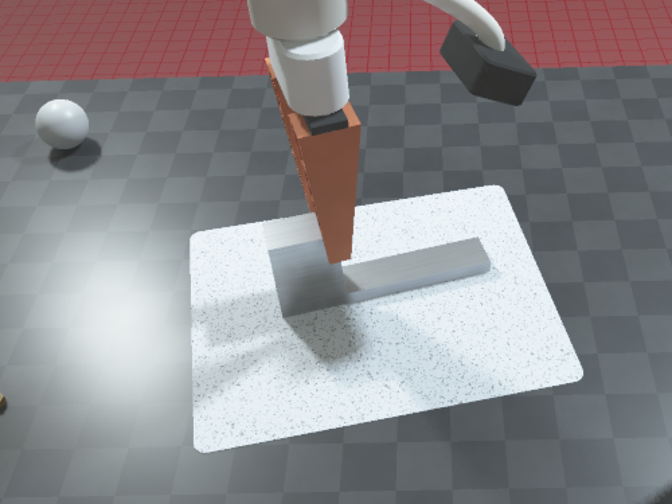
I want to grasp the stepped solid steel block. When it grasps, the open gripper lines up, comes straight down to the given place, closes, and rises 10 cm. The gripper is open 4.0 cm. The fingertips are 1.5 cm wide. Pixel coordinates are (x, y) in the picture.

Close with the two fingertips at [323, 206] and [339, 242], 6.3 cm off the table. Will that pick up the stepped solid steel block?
Yes
